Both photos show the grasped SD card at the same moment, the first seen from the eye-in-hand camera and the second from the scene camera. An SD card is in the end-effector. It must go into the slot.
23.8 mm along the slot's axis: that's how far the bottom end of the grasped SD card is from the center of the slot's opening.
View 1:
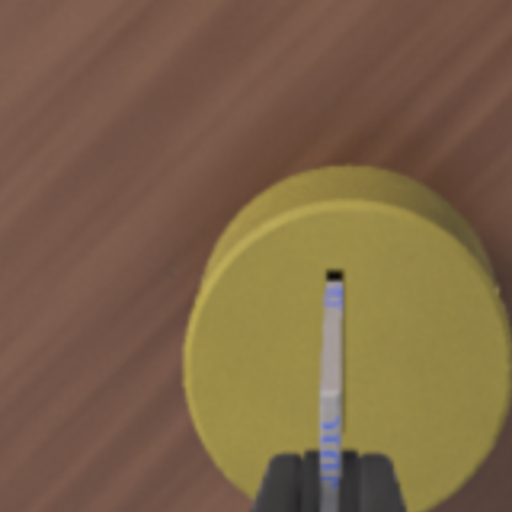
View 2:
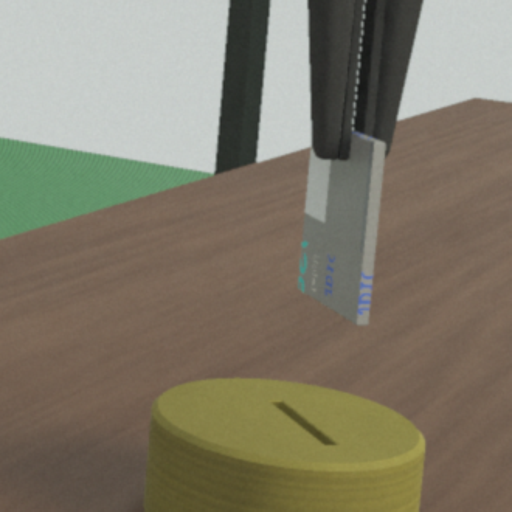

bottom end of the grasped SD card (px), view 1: x=334, y=372
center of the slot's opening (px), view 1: x=334, y=352
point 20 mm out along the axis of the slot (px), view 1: x=332, y=416
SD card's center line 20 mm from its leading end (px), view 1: x=331, y=449
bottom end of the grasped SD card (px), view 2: x=331, y=307
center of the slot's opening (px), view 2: x=302, y=421
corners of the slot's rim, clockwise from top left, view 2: x=269, y=400, x=281, y=400, x=338, y=444, x=325, y=444
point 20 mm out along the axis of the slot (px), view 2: x=312, y=316
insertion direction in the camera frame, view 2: [-0.06, 0.99, 0.12]
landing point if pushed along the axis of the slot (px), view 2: x=319, y=435
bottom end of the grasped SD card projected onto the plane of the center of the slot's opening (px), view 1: x=336, y=302

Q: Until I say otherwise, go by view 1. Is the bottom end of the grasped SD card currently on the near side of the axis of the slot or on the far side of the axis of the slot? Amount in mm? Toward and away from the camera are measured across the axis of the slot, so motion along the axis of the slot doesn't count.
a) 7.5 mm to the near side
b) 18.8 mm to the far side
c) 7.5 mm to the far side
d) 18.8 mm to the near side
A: a

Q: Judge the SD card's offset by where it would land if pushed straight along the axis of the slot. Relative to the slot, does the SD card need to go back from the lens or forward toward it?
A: Back from the lens, 7.5 mm.

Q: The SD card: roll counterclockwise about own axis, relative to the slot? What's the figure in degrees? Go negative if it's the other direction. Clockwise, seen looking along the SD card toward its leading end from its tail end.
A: 0

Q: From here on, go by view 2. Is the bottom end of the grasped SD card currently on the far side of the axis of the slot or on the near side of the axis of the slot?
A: near side

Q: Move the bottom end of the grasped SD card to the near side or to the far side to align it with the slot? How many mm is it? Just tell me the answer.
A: 6.9 mm to the far side
